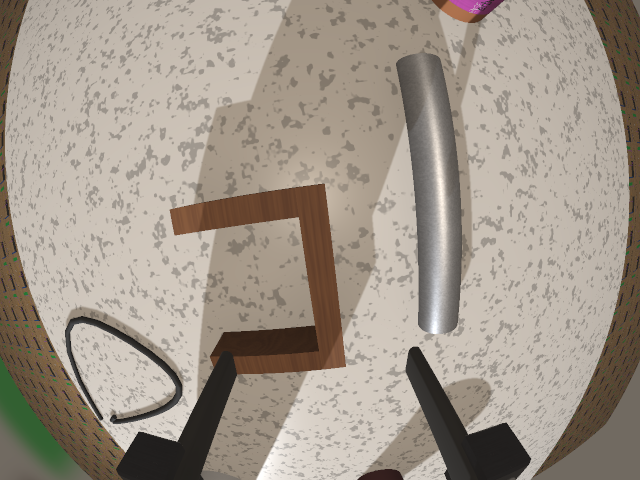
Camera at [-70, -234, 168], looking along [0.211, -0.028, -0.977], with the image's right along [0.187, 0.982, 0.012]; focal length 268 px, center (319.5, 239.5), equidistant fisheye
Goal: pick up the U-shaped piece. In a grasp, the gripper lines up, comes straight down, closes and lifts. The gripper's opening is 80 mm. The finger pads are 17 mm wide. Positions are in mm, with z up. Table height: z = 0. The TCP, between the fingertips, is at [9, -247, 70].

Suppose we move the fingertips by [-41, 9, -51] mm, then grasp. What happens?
It's held firmly, and lifts cleanly.
